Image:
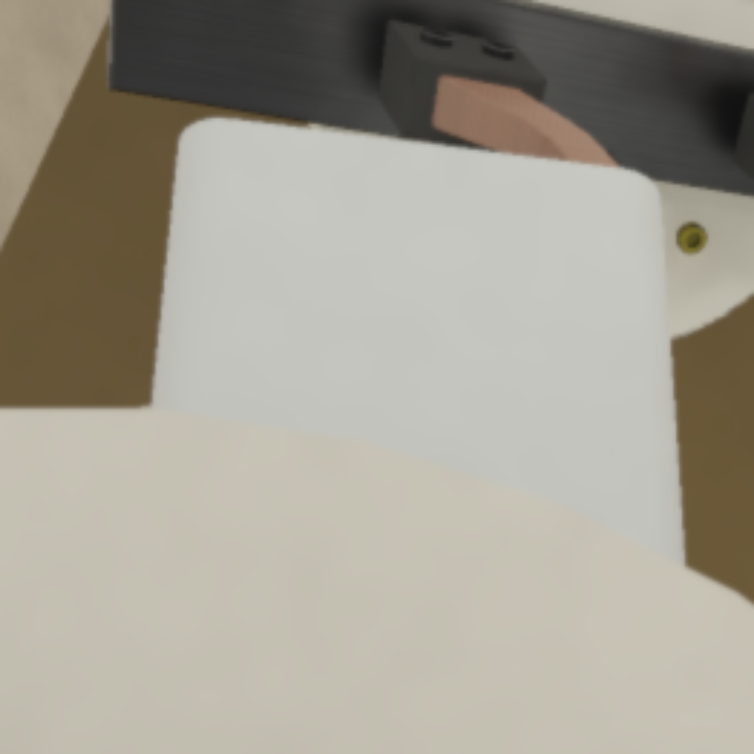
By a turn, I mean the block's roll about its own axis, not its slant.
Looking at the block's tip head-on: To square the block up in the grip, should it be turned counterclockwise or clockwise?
Clockwise

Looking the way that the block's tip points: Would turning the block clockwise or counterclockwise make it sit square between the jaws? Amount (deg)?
17 degrees counterclockwise
